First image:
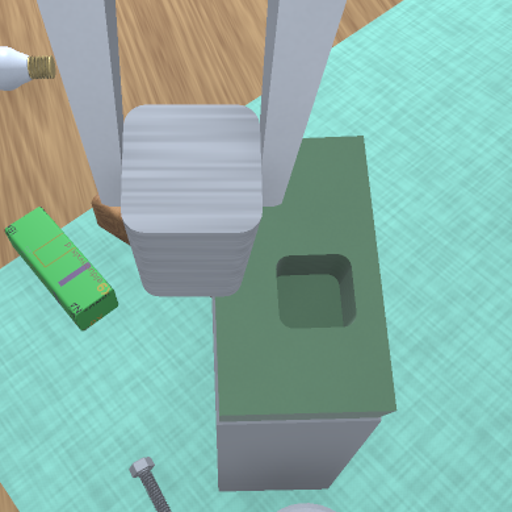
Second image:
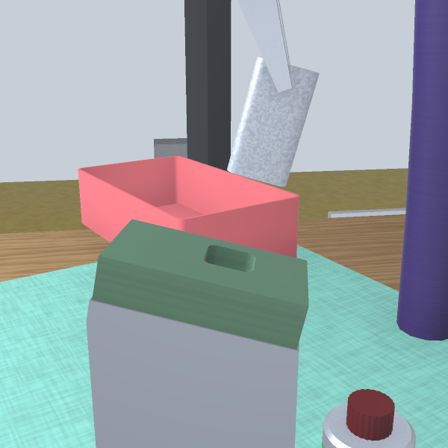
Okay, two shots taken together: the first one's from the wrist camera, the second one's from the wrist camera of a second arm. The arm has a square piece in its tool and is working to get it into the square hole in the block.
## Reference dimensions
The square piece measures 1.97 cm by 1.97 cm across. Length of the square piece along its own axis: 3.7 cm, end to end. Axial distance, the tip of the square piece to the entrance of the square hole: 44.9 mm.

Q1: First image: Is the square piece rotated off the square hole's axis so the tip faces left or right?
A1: left
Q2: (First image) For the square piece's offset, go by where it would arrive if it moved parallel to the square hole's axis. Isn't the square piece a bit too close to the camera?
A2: Yes
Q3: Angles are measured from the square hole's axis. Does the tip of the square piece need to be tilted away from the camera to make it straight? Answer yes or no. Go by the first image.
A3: no
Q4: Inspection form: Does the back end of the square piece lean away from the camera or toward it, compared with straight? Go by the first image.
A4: The back end leans 2° toward the camera.
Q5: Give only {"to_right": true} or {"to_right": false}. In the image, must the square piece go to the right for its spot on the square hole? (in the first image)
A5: {"to_right": true}
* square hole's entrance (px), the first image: [315, 290]
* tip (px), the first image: [191, 248]
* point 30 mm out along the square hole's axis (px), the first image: [336, 251]
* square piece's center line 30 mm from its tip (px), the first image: [191, 185]
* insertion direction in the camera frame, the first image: [0.04, 0.29, 0.95]
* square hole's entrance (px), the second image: [230, 258]
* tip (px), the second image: [257, 174]
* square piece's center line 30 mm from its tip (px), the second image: [283, 85]
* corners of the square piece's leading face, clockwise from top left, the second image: [233, 161], [287, 176], [285, 188], [225, 171]
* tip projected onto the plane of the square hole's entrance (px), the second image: [230, 293]
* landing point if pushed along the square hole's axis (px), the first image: [198, 308]
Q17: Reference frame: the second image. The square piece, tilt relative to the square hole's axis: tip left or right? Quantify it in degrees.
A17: left, 3 degrees
